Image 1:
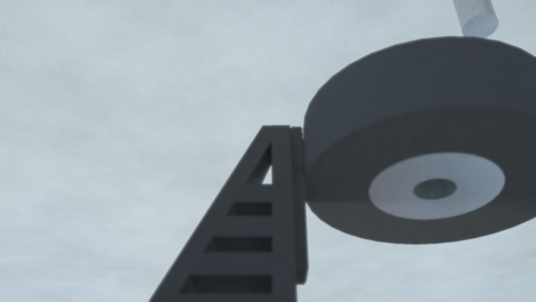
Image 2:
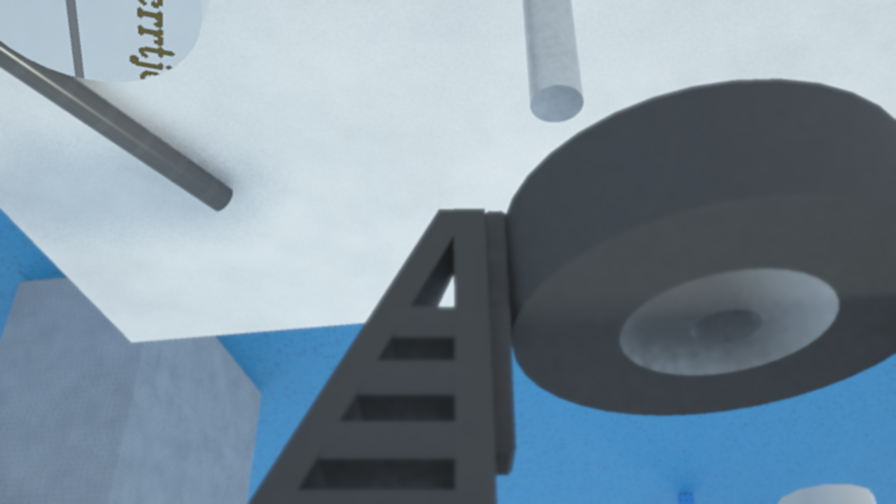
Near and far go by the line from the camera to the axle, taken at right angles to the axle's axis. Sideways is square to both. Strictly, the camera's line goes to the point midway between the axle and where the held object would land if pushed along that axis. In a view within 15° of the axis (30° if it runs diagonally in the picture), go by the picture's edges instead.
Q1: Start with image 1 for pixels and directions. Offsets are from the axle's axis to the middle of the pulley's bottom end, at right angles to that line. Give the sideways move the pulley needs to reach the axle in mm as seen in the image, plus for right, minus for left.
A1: +12.8 mm
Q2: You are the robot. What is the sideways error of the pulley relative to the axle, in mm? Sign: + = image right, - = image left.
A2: -12.8 mm
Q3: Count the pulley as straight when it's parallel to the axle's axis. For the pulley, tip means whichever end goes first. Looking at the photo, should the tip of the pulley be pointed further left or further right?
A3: It should be pointed further left.
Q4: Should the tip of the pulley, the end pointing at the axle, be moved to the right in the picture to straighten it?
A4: No
